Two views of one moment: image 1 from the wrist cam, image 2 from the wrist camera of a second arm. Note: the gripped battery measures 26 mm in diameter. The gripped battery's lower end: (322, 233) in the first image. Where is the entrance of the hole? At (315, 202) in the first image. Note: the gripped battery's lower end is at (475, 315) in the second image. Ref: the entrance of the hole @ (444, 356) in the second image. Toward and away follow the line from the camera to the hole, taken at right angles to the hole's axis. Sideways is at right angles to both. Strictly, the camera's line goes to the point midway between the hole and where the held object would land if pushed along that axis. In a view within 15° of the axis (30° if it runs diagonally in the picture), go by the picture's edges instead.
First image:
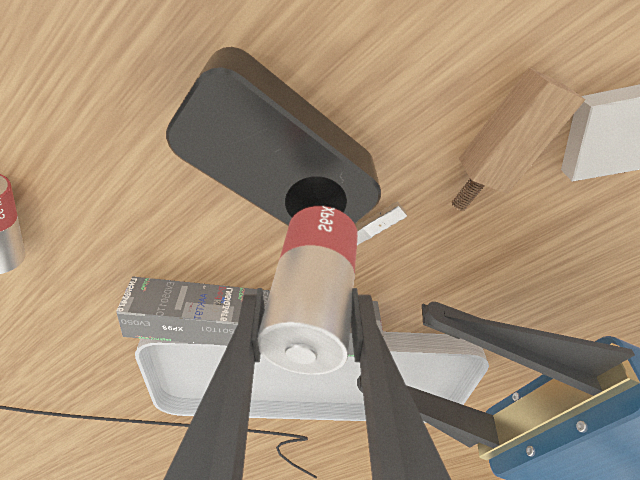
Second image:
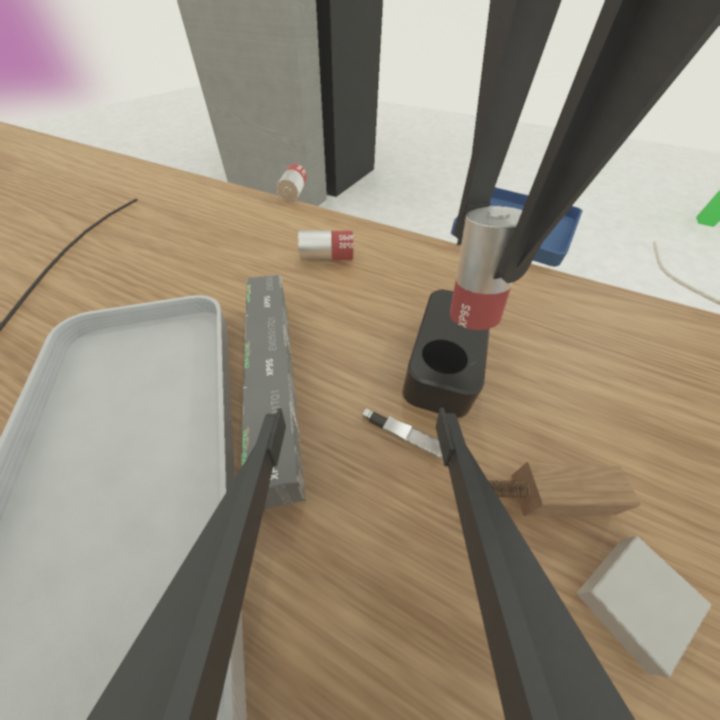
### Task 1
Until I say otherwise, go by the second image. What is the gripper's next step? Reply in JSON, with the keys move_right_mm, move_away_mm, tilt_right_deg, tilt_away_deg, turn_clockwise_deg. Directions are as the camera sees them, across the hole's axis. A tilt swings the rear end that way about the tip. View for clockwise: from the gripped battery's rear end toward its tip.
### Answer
{"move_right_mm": -7.4, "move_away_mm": -5.1, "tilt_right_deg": 7, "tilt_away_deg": -5, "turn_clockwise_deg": 0}
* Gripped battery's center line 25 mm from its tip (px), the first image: (313, 283)
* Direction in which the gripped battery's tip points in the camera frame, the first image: [0.15, -0.67, 0.73]
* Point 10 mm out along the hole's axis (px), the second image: (448, 344)
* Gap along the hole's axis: 31.3 mm
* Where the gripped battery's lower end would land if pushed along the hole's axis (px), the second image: (458, 354)
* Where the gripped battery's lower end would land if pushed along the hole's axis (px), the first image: (320, 186)
